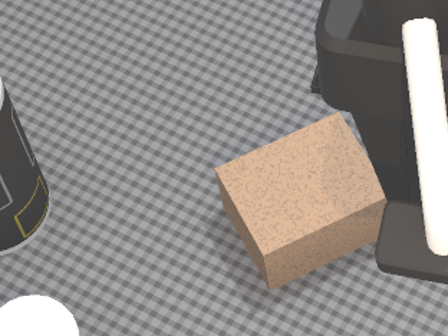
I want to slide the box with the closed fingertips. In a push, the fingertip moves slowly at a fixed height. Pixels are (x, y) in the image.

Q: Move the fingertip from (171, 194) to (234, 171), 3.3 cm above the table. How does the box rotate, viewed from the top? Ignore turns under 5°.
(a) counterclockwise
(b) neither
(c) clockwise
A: c
